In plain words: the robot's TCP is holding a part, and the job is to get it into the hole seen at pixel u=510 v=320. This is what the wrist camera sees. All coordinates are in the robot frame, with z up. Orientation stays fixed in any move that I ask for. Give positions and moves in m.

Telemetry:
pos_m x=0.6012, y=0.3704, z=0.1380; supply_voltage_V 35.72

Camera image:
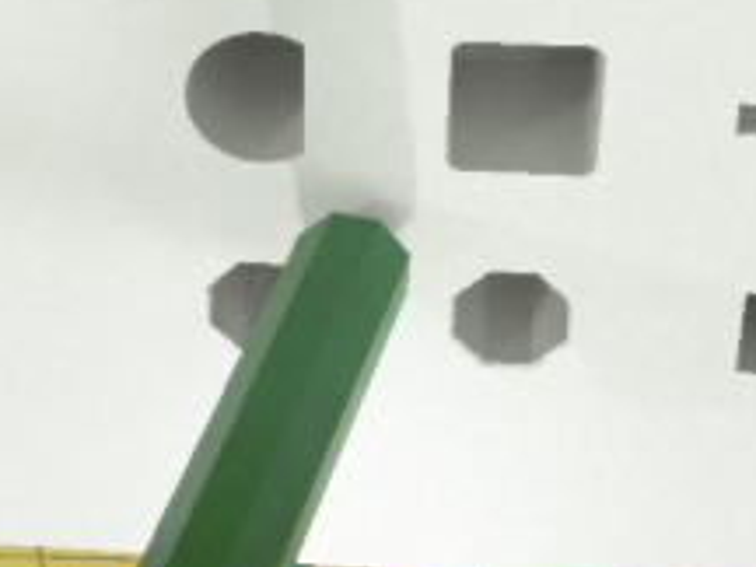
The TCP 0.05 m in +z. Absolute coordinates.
x=0.6012, y=0.3704, z=0.1880
